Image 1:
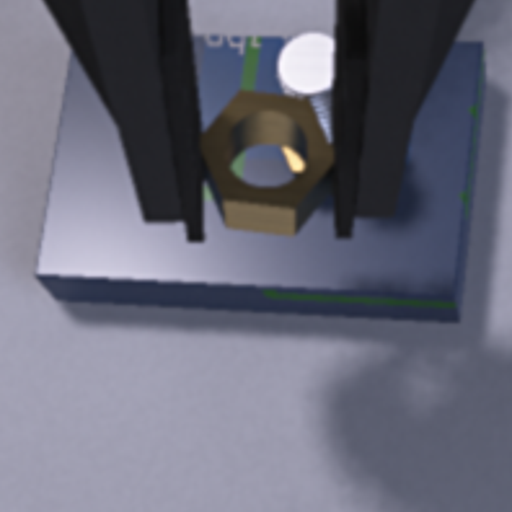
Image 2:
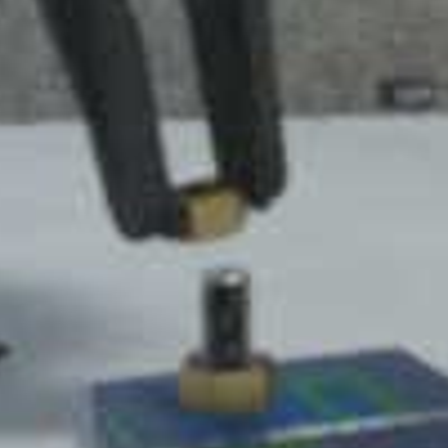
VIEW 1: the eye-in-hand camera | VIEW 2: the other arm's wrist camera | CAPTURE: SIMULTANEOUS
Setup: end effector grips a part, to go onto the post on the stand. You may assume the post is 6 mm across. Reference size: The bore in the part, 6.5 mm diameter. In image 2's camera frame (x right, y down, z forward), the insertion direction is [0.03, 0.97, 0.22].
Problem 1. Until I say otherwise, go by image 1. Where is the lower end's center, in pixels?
[267, 180]
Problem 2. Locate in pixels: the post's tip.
[310, 63]
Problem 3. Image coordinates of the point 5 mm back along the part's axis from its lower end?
[266, 149]
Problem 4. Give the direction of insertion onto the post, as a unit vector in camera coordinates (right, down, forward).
[0.16, 0.19, 0.97]
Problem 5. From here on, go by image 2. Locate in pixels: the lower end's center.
[207, 230]
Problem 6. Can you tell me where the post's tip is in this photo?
[225, 272]
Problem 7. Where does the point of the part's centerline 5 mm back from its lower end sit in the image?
[199, 190]
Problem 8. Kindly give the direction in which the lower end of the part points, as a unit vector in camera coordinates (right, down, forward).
[0.18, 0.93, 0.31]
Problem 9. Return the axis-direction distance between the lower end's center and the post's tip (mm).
2.4 mm
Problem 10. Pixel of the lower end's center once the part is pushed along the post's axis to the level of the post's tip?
[207, 250]
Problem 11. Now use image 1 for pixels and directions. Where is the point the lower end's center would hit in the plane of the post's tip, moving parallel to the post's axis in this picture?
[273, 193]
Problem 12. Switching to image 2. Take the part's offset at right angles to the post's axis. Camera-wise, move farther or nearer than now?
Nearer
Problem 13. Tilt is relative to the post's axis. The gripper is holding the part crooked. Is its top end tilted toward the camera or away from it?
toward
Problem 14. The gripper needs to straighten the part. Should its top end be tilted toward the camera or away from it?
away
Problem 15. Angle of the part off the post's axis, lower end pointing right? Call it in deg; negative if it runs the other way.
9
